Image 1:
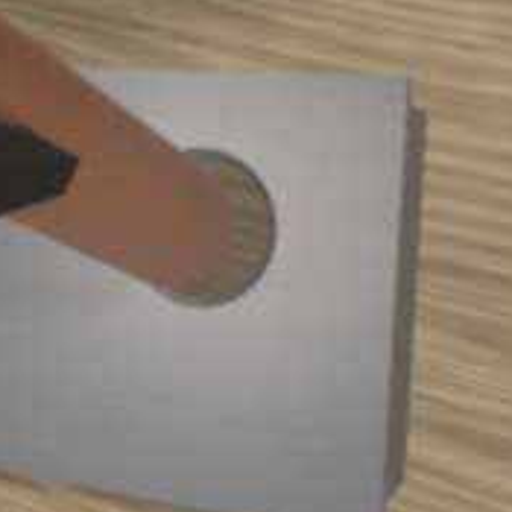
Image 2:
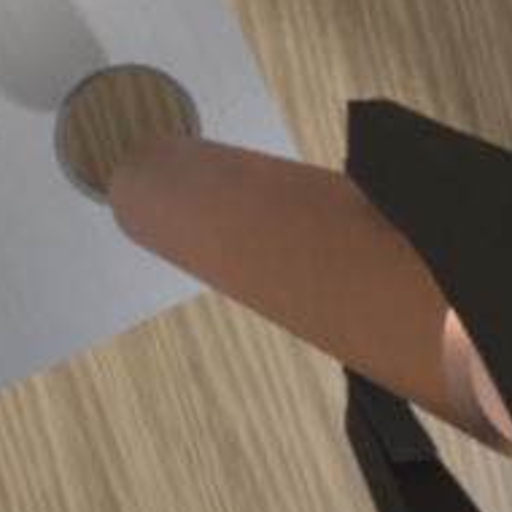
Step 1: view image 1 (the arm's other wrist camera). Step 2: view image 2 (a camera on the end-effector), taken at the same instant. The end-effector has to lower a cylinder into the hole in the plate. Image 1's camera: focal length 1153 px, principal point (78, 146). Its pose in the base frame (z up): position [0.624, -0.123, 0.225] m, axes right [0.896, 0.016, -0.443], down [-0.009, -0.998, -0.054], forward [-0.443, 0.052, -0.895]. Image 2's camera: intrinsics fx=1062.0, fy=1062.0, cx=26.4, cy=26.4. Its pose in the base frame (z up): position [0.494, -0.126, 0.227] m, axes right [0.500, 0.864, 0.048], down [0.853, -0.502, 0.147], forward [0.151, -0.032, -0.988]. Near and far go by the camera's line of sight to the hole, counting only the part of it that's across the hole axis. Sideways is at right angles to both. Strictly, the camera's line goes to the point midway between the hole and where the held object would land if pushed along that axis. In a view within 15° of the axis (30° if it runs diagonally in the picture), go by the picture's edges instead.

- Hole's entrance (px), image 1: (199, 227)
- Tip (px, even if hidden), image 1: (174, 225)
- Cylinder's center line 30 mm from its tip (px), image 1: (88, 174)
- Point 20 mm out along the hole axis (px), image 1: (156, 228)
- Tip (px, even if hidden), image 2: (163, 190)
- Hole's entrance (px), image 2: (128, 137)
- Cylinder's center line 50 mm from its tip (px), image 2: (308, 248)
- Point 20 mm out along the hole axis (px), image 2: (144, 165)
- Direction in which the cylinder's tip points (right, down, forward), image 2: [-0.23, 0.01, 0.97]
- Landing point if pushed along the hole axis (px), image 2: (142, 154)
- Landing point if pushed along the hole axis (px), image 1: (222, 224)
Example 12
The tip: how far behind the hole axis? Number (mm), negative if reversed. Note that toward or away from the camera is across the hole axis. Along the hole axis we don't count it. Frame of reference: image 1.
-4.4
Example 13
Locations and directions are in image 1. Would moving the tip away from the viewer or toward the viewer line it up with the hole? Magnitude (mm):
Away, 4.4 mm
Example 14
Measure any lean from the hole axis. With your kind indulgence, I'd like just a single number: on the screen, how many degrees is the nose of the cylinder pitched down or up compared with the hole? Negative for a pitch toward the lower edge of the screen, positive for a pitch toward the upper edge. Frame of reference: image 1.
-14°
